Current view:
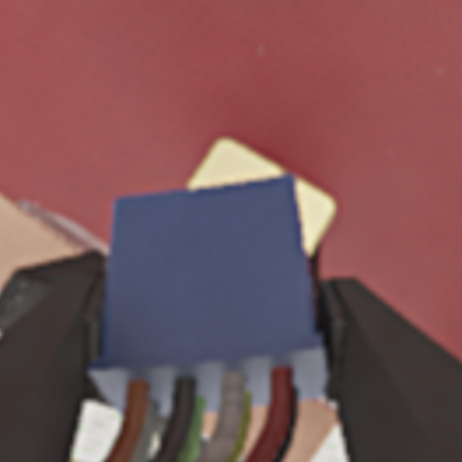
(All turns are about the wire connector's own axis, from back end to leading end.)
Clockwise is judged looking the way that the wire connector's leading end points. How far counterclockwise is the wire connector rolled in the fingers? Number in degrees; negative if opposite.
12

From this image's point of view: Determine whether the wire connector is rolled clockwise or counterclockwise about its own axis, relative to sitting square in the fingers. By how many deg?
Counterclockwise, 12 deg

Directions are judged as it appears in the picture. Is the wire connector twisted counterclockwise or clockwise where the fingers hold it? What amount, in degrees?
Counterclockwise, 12 deg
